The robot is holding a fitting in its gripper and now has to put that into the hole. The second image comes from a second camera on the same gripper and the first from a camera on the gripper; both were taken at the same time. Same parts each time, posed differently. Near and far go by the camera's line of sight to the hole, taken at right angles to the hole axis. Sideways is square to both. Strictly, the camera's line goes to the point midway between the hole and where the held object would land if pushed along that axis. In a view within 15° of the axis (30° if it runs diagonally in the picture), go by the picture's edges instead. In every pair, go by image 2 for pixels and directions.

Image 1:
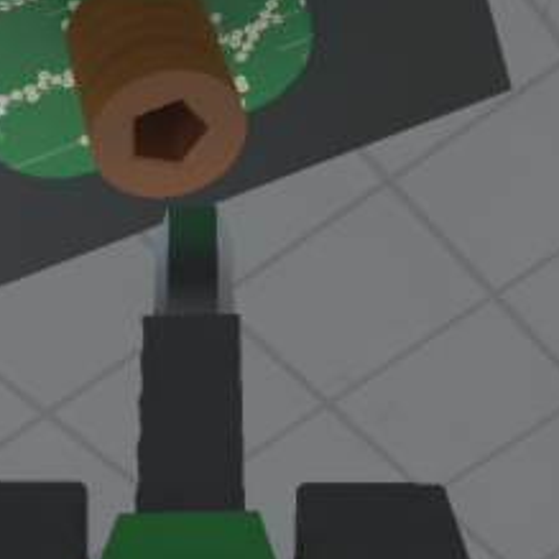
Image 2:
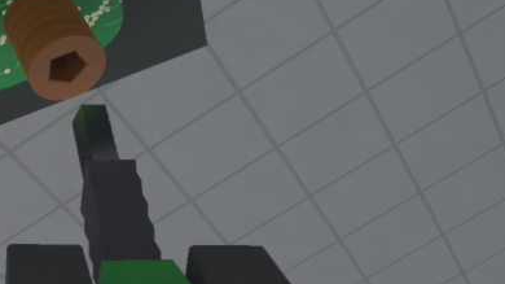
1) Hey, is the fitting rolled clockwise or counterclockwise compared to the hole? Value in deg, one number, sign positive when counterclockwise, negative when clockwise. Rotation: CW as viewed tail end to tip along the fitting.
-16
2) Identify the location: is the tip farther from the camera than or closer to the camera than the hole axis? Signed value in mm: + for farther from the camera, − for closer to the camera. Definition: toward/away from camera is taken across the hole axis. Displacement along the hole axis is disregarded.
0
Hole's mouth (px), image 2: (67, 68)

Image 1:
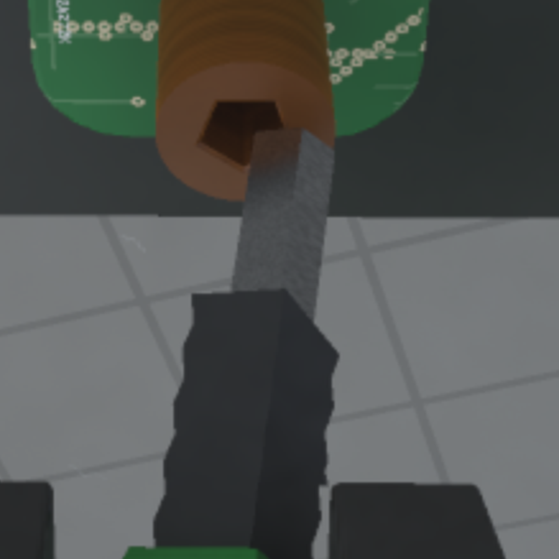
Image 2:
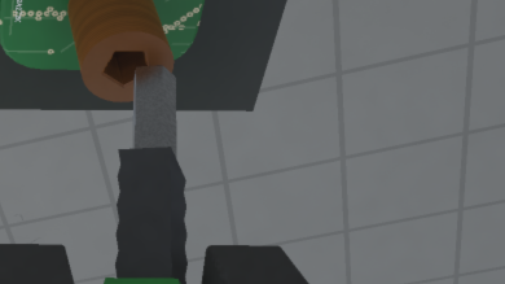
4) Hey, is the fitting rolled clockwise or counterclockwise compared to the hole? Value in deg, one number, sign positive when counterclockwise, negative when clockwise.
23
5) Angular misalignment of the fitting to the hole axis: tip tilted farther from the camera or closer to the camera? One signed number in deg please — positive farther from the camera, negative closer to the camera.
-16
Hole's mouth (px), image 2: (127, 67)

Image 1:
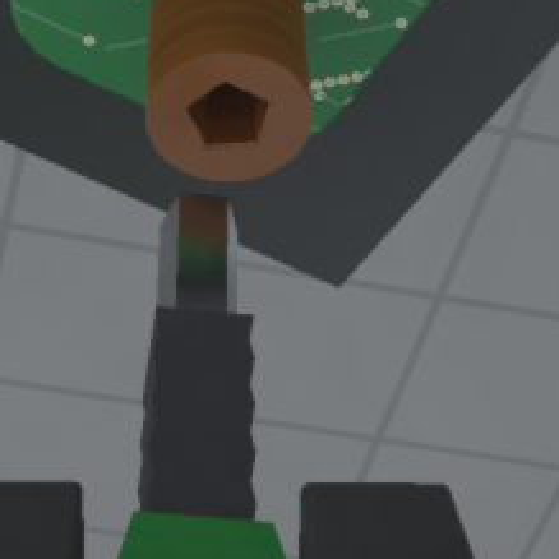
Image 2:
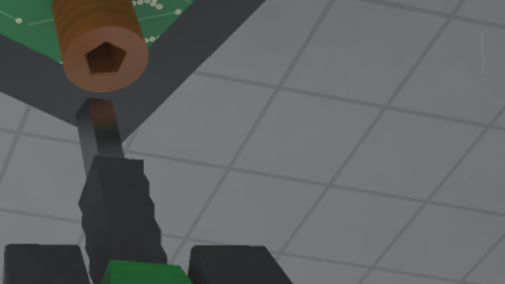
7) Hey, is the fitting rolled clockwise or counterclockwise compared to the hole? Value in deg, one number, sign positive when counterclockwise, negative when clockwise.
24
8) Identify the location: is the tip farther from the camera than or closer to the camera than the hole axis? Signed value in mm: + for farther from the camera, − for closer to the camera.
3
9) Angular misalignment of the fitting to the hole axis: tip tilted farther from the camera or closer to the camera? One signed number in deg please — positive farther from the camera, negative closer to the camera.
-2
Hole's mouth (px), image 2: (105, 60)

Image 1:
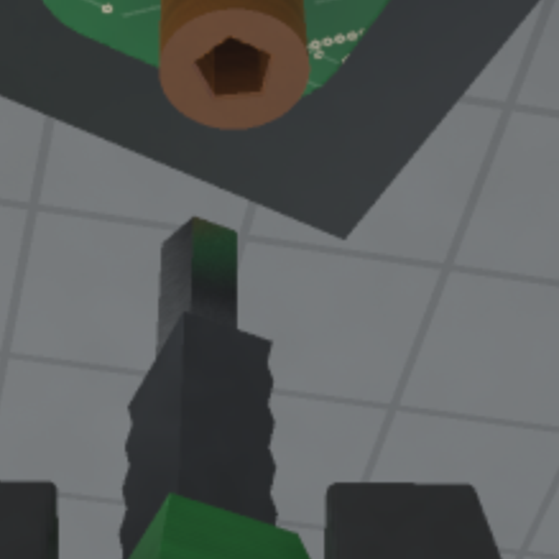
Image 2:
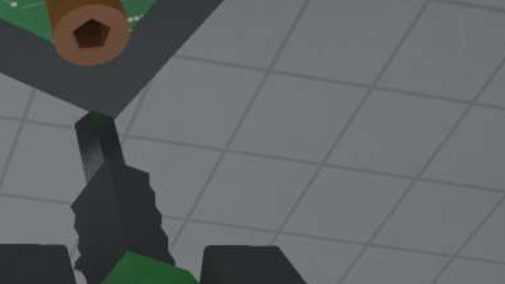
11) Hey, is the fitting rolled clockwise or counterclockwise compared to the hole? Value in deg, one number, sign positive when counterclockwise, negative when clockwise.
5
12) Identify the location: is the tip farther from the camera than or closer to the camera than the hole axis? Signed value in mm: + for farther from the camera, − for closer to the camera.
0
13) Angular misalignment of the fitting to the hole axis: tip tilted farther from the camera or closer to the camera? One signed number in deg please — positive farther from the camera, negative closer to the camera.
3
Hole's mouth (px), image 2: (91, 35)
